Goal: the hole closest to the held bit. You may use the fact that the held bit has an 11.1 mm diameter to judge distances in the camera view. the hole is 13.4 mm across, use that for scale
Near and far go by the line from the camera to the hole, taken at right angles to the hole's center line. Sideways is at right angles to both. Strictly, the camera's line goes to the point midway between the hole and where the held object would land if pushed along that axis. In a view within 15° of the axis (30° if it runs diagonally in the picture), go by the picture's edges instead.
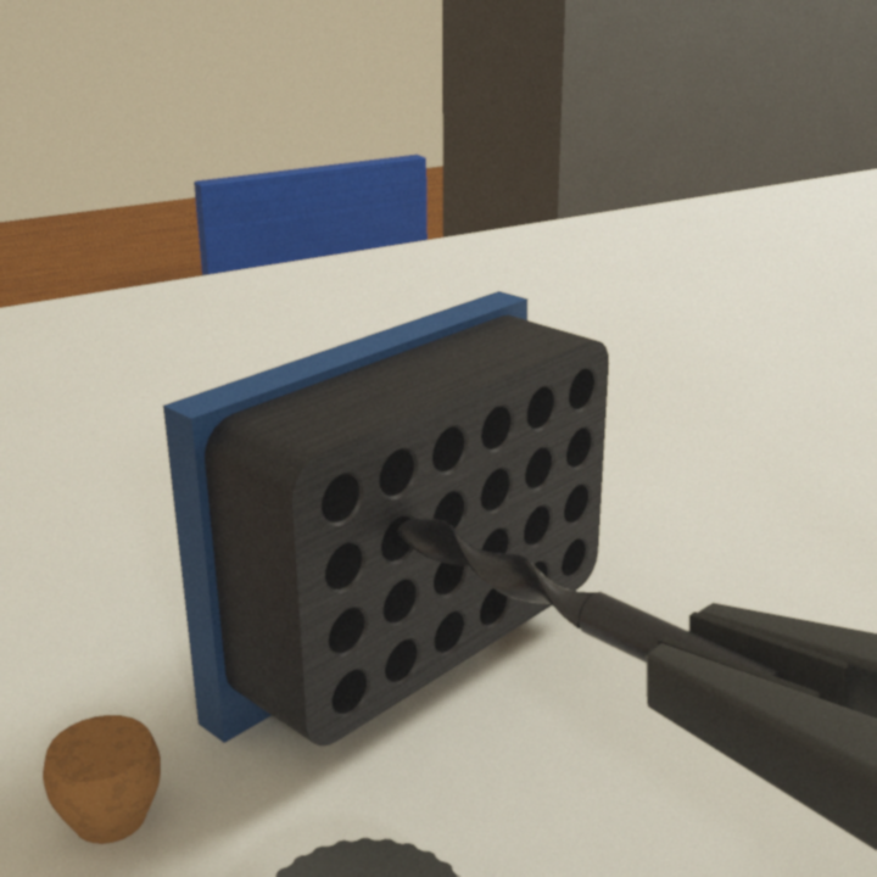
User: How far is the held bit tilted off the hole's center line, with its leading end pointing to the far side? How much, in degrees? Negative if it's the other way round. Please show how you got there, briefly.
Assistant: If it were straight, the held bit would be seen about 51° from end-on
It's seen about 51° from end-on
Its tail end leans 51 - 51 = 0°
Answer: 0
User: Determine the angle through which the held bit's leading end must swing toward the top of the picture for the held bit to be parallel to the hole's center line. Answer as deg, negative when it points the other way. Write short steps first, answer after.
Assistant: Leading end at (411, 527)
50 mm back along its center line: (551, 592)
If it were straight, that would be at (551, 592)
The difference has a component of 0.1 px toward the bottom of the picture
At about 3.96 px/mm, that's 0.1 / 3.96 = 0.0 mm
Its tail end leans asin(0.0 / 50) = 0° that way
Answer: 0
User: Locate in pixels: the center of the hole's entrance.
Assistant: (400, 539)
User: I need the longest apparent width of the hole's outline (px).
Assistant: 48 px
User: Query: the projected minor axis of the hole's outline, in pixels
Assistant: 30 px
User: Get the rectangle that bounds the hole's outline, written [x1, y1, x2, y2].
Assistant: [383, 517, 416, 562]
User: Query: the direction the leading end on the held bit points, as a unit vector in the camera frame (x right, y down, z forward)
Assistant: [-0.72, -0.28, 0.63]
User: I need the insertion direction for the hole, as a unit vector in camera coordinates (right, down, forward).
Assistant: [-0.72, -0.28, 0.63]
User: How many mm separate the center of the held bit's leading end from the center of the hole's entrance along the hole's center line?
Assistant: 1.8 mm
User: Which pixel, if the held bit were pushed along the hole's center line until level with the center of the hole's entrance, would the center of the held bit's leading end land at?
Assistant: (406, 525)
